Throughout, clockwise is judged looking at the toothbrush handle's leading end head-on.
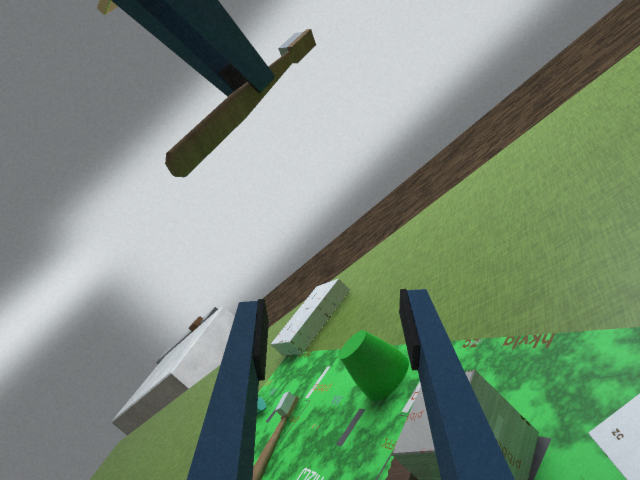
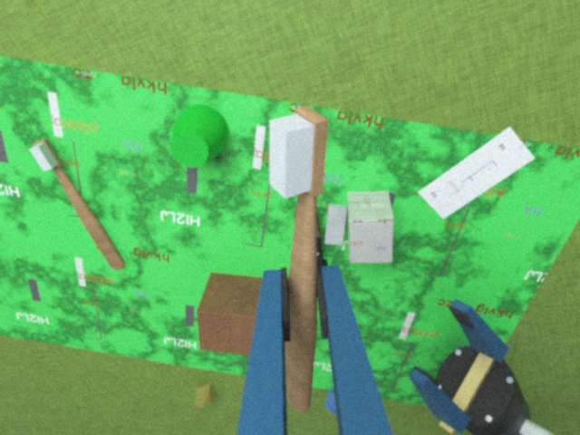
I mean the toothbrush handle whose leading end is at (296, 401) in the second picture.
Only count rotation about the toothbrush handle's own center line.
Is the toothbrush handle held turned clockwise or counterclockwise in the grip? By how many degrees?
Clockwise, 30 deg
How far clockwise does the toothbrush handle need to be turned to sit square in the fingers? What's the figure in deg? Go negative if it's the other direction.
-30
